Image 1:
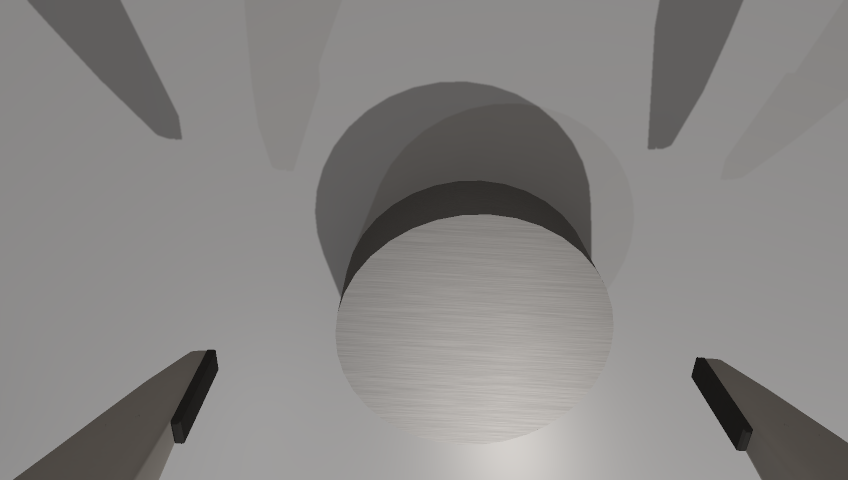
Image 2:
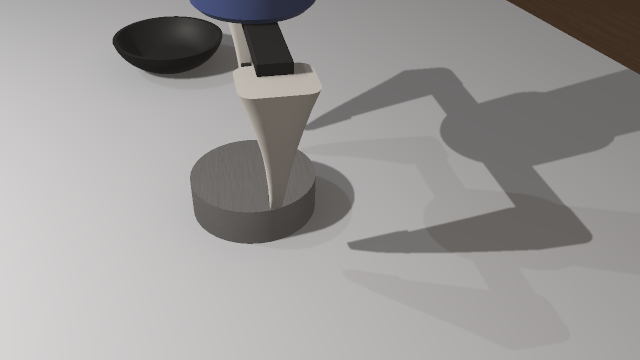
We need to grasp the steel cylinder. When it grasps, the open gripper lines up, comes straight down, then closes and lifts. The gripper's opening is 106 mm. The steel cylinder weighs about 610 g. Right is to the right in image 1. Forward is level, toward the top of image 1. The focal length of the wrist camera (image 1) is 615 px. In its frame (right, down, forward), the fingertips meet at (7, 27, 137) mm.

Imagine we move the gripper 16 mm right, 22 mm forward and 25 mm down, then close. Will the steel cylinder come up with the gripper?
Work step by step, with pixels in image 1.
Open fingertips: (300, 220) and (734, 228)
Their height above the table: 11 mm
Way in: clear.
The fingers overlap it by 10 mm from their tips.
They only catch its edge, so the first finger pushes it aside.
Answer: No

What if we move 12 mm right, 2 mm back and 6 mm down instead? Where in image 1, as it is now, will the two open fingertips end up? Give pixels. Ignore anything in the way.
(278, 347) and (731, 354)

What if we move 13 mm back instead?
(226, 404) and (682, 410)

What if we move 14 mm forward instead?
(207, 304) and (705, 313)
